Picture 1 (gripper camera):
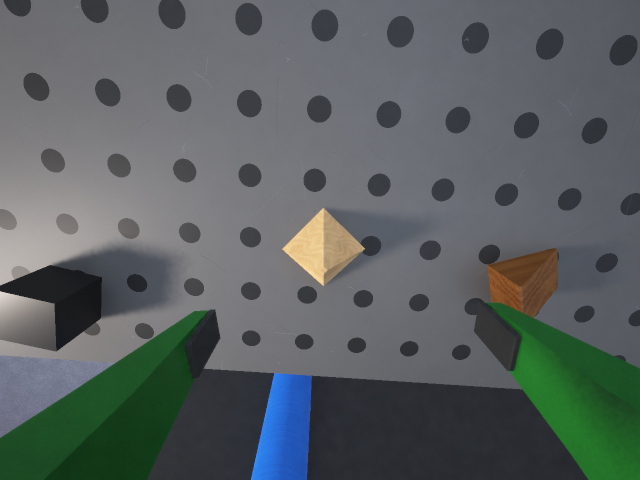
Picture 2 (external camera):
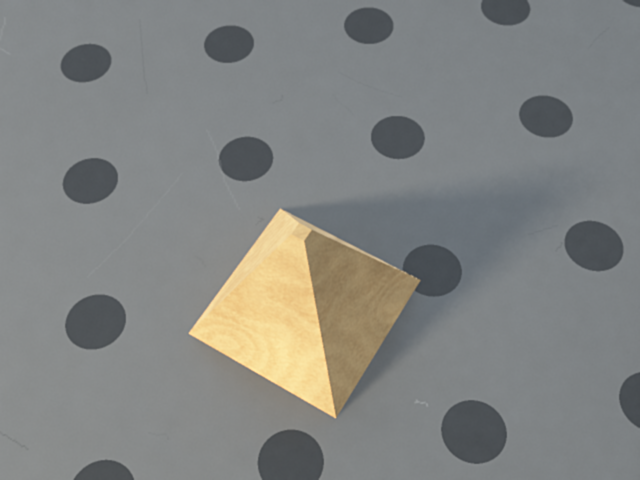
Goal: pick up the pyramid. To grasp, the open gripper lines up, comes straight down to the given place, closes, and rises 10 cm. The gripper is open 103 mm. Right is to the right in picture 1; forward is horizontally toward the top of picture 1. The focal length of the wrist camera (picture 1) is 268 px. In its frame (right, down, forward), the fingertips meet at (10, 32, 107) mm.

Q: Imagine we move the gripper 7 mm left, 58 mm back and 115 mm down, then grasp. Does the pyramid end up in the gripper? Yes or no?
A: No

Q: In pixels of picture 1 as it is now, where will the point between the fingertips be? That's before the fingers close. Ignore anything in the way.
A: (325, 299)

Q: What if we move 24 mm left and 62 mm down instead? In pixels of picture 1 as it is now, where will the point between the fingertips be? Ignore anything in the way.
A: (299, 261)

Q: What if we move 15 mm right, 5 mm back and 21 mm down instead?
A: (373, 303)

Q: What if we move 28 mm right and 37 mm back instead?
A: (406, 392)

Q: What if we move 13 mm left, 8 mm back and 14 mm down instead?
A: (315, 316)
